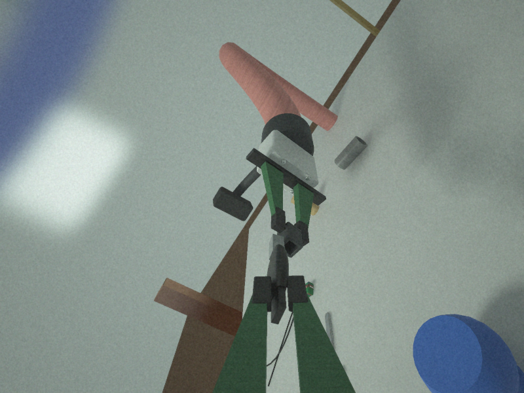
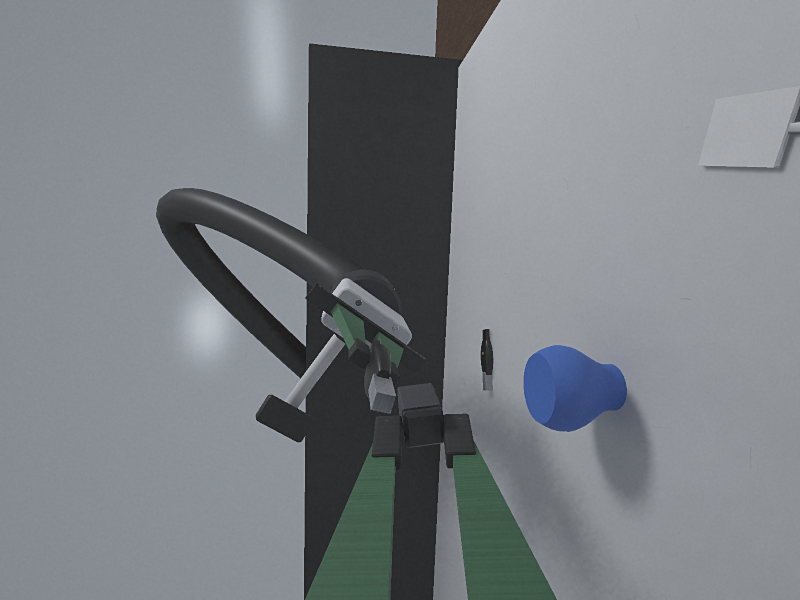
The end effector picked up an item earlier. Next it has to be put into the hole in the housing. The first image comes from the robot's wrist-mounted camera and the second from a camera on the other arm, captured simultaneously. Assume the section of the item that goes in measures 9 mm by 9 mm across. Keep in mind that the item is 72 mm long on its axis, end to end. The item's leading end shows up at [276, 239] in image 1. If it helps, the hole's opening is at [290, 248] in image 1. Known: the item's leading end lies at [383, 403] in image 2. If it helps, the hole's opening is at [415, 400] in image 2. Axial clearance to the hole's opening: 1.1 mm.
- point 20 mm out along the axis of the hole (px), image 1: [291, 265]
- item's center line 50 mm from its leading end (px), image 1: [277, 285]
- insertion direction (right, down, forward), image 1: [0.04, -0.47, 0.88]
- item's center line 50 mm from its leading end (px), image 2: [375, 363]
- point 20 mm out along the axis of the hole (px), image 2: [409, 380]
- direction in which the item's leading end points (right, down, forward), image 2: [0.14, 0.20, -0.97]
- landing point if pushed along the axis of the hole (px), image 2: [383, 404]
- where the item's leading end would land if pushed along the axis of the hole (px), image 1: [276, 238]

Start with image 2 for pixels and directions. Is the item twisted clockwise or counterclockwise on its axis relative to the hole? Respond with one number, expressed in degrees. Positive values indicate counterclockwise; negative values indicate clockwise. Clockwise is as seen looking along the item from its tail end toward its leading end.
21.4

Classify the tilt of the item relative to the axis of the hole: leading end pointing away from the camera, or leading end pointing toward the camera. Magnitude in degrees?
toward, 2.8°

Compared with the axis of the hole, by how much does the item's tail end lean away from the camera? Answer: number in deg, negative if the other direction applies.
2.8

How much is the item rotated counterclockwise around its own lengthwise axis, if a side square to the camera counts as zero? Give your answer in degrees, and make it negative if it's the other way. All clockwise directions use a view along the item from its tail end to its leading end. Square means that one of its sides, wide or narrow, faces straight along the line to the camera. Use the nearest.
26.2

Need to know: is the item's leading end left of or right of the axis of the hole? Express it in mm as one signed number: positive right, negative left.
-14.1

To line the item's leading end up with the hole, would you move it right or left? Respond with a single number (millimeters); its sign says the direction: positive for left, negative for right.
-14.1

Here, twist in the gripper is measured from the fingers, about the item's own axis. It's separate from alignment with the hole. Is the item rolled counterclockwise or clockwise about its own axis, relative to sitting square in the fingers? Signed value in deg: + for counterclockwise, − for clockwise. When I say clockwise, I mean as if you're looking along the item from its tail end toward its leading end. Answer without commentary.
-20.4
